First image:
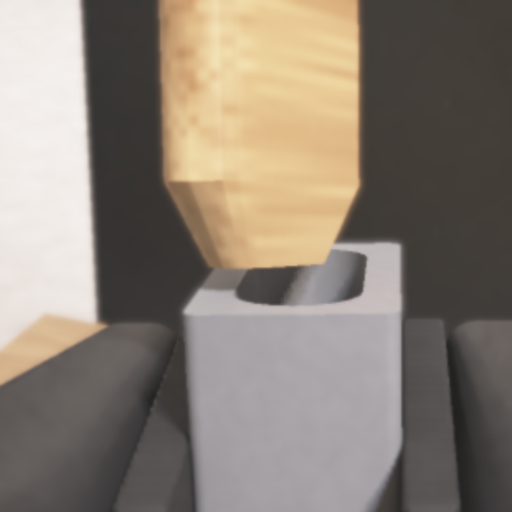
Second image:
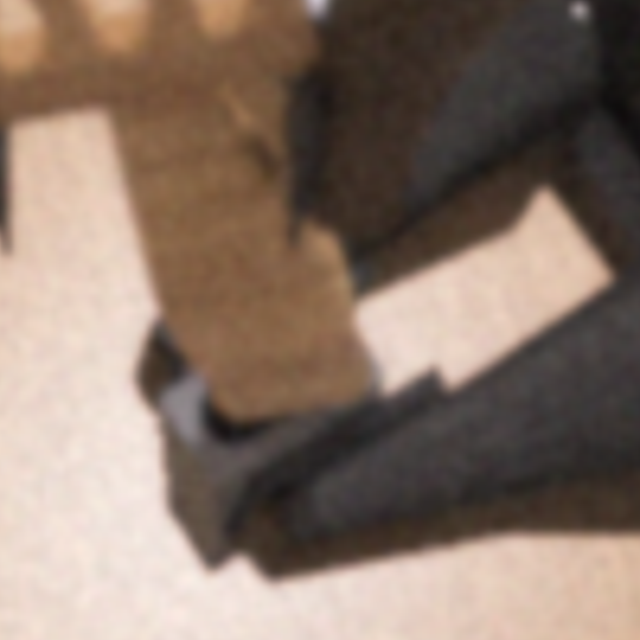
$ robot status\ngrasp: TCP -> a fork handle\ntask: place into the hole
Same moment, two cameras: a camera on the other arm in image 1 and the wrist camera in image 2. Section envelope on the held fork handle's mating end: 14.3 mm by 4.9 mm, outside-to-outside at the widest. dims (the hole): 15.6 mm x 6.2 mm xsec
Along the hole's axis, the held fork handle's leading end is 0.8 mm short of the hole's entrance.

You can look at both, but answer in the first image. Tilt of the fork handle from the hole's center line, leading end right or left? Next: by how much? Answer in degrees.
left, 1 deg

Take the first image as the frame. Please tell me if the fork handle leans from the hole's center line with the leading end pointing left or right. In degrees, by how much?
left, 1 deg

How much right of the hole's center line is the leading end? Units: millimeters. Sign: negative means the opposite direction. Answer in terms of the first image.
-2

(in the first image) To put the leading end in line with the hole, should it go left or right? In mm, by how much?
right, 2 mm

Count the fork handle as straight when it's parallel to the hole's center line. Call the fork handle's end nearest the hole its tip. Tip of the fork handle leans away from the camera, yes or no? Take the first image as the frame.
No

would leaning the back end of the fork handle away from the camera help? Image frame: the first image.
no

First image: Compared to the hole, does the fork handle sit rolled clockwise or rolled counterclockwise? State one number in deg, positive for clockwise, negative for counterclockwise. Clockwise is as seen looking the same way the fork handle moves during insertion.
24

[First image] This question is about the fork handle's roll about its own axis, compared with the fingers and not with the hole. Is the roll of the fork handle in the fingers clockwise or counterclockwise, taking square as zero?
counterclockwise

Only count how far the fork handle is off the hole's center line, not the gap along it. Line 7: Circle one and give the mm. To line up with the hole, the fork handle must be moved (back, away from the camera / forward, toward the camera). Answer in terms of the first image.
Back, away from the camera, 1 mm

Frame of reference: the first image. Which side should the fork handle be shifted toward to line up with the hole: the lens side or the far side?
the far side
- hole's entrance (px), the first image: (305, 274)
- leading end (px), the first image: (269, 265)
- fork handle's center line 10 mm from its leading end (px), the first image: (266, 60)
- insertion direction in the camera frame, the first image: [0.01, 0.96, 0.29]
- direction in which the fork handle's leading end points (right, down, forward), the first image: [0.00, 0.99, 0.14]
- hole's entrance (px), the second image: (274, 387)
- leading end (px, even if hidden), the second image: (297, 391)
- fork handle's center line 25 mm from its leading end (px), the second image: (273, 338)
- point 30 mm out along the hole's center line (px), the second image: (287, 293)
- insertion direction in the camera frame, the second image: [0.00, 0.32, 0.95]
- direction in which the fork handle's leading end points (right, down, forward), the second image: [0.13, 0.25, 0.96]
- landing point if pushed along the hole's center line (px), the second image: (297, 393)
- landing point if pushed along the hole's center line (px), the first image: (269, 280)

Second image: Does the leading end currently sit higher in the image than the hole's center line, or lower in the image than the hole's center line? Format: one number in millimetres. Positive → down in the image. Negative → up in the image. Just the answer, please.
1
